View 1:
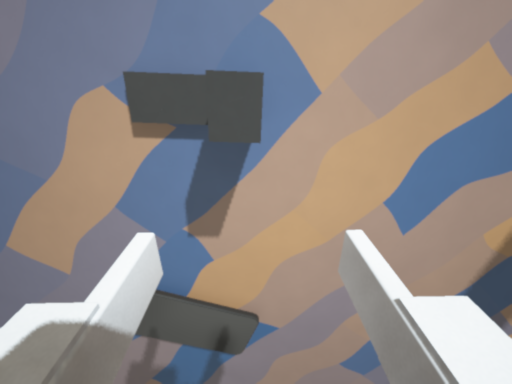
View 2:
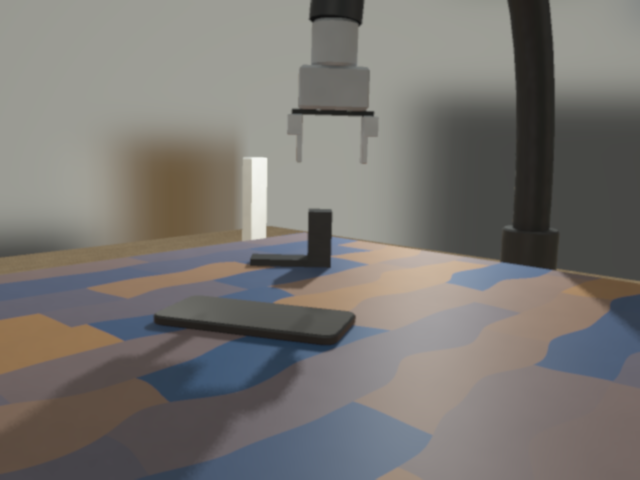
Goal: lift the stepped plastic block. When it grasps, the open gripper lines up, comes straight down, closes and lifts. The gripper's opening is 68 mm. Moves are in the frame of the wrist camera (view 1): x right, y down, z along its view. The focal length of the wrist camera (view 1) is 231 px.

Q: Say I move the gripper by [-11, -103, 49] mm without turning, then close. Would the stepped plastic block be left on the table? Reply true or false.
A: true

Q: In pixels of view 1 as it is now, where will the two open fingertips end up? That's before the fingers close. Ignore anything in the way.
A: [175, 54] and [291, 55]

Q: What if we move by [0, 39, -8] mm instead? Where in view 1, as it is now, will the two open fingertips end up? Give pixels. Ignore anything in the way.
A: [150, 372] and [348, 367]

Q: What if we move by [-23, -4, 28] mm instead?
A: [135, 229] and [273, 227]

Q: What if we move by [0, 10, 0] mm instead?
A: [160, 280] and [340, 278]

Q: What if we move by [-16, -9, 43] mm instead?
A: [164, 216] and [284, 215]
